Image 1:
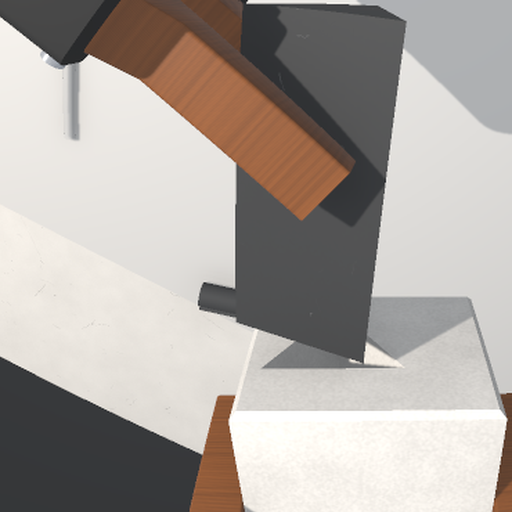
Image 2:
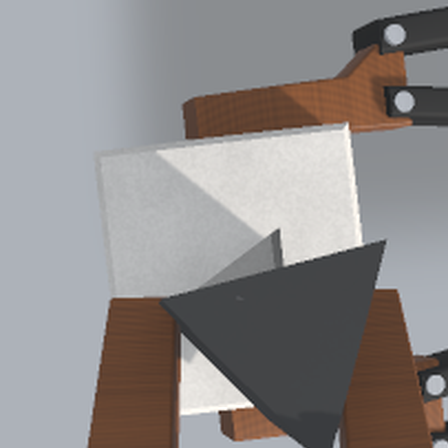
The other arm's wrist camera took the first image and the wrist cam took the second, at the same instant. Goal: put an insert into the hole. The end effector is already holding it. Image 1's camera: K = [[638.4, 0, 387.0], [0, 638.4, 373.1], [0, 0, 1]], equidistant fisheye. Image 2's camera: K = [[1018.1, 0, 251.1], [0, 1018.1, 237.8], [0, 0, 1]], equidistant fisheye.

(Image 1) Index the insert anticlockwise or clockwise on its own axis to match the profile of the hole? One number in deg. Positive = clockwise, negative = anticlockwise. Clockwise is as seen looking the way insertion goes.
-22
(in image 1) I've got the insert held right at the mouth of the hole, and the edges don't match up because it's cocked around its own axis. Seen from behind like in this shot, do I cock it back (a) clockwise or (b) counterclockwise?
b
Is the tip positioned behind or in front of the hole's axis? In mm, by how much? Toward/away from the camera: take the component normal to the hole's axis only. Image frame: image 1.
Behind, 1 mm
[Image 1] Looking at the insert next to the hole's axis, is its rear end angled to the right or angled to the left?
Right
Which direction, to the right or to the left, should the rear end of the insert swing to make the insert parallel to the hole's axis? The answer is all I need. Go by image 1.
Left
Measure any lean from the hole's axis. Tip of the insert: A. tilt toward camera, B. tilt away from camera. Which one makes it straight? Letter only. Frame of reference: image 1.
A
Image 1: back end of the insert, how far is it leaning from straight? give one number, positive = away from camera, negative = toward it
-4°
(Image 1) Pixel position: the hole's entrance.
(333, 346)
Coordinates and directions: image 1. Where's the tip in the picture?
(315, 322)
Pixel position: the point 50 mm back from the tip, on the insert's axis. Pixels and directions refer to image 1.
(334, 86)
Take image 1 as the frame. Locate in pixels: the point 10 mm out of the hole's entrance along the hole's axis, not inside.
(332, 305)
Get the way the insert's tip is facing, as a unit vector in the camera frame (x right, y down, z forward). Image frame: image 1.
[-0.12, 0.79, 0.60]
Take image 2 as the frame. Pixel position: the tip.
(245, 333)
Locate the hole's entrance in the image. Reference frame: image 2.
(243, 310)
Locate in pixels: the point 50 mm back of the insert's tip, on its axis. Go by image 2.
(278, 334)
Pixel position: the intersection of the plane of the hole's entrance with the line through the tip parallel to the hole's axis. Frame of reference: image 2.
(244, 330)
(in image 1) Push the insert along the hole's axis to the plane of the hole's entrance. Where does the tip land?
(316, 345)
